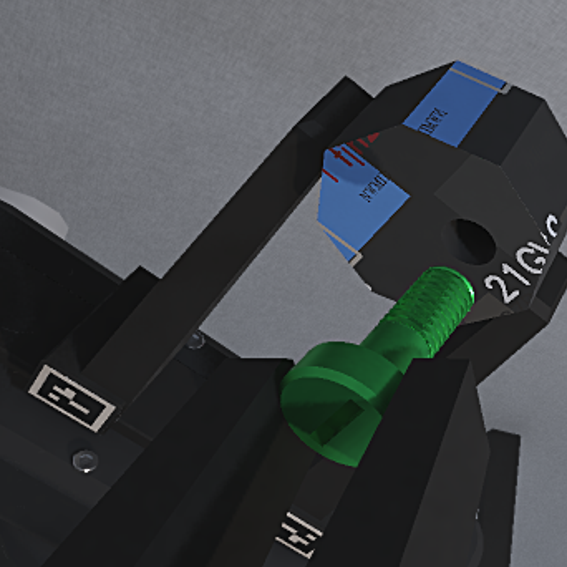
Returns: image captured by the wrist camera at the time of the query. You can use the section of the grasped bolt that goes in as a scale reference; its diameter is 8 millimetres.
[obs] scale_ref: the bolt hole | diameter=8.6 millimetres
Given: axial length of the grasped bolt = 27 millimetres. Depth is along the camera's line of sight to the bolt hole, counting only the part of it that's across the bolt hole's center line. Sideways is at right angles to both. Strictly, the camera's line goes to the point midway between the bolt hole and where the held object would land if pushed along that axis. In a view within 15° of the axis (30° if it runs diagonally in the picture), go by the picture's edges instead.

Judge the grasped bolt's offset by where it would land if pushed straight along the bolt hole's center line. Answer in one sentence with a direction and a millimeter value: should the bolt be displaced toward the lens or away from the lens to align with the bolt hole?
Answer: It should be displaced 4.8 mm away from the lens.

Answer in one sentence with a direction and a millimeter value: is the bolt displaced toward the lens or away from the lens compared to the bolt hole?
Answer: It is displaced 4.8 mm toward the lens.

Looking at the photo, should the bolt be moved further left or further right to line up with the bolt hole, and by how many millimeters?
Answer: Further left, 1.1 mm

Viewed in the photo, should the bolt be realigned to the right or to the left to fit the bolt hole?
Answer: Left

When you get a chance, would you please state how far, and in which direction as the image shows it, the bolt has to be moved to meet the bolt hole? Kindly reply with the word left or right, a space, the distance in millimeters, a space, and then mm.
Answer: left 1.1 mm

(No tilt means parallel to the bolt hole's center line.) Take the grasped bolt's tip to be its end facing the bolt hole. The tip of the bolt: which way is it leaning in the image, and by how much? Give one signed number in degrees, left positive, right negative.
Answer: -6°

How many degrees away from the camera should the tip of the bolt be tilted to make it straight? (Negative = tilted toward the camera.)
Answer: -2°

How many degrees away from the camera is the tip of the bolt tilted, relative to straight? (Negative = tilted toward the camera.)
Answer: 2°

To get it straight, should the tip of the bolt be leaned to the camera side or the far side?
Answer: Lean it 2° to the camera side.
